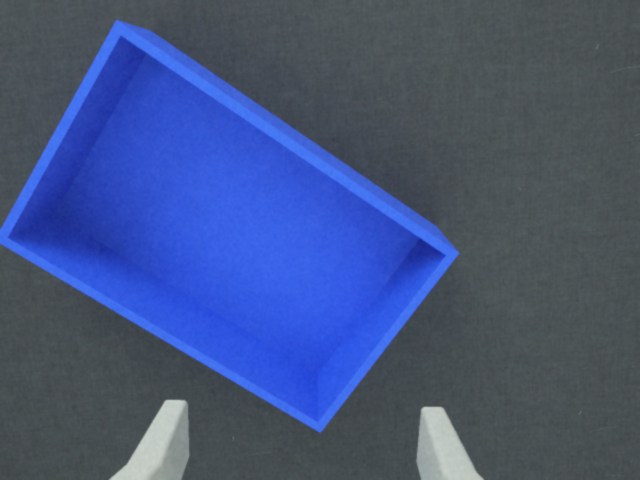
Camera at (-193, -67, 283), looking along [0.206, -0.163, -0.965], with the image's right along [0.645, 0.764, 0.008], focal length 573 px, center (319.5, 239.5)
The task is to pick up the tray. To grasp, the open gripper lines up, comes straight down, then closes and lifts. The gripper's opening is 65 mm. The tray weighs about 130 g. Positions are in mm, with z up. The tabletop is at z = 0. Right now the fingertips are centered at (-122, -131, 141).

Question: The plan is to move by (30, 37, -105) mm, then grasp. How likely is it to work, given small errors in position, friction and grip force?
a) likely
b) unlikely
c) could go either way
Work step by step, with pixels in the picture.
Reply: Open fingertips: (340, 294) and (481, 298)
Their height above the table: 36 mm
Way in: clear.
The fingers overlap it by 12 mm from their tips.
Width at the pads: 14 mm
Once gripped, the pads press on it head-on.
Weight: about 130 g
Center of mass: (238, 228), 84 mm horizontally from the middle of where it's gripped
The pads can hold that.
Answer: a

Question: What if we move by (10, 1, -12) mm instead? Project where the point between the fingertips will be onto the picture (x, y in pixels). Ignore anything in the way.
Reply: (328, 431)

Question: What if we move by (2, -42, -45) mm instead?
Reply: (223, 430)
